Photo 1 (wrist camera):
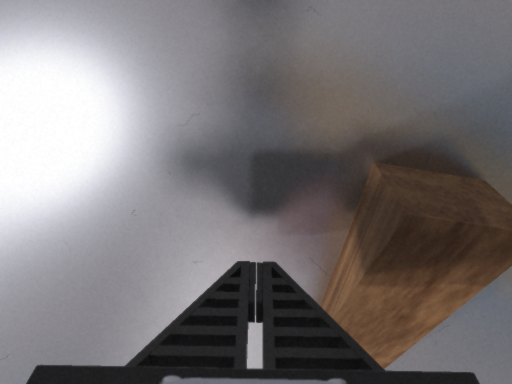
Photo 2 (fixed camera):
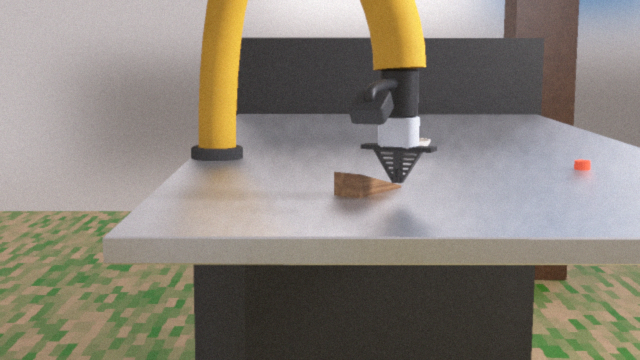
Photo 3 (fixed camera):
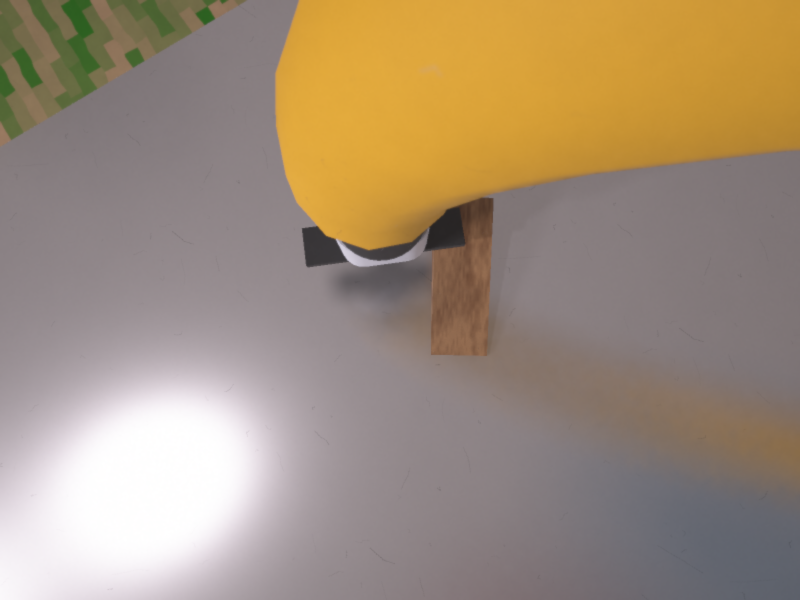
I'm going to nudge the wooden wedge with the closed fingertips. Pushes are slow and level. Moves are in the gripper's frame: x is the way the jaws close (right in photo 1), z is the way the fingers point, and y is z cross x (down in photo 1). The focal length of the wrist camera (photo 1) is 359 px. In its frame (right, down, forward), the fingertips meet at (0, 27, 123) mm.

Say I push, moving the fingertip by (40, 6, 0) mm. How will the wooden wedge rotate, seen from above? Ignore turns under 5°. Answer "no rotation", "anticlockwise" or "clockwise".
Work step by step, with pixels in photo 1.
The push goes from (256, 271) to (370, 286).
In photo 1, it goes mostly right.
The center of mass is at (398, 276). Projected to the push's height, it's at (405, 292).
The push's line passes through the center of mass.
Pushing right, through the center of mass, slides it with almost no turn.
Answer: no rotation
